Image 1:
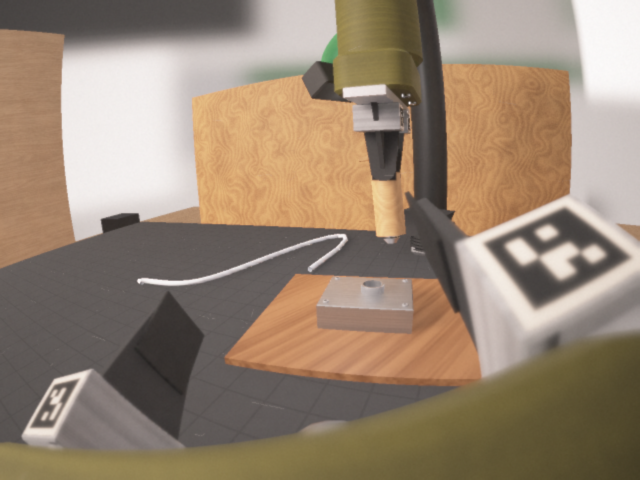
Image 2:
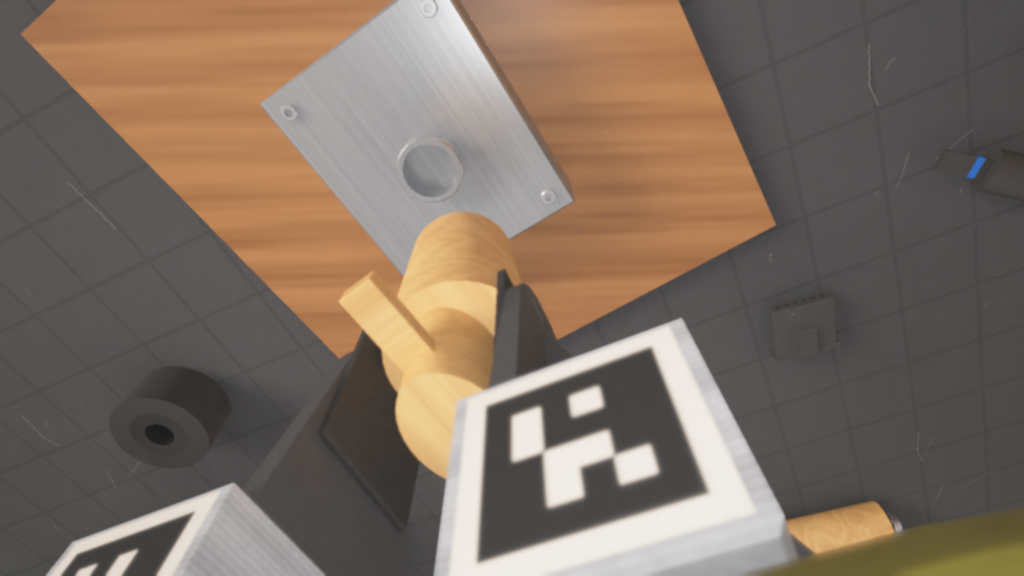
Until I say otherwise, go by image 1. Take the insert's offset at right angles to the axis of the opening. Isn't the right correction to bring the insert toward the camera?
Yes
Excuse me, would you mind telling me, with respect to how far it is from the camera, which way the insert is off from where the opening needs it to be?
Too far from the camera
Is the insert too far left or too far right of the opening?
right
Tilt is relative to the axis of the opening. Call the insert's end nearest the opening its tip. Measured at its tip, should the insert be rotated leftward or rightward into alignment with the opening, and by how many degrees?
Leftward, 5°
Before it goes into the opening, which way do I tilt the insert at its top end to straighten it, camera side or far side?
Camera side
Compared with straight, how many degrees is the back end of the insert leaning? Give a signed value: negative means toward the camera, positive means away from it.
+8°
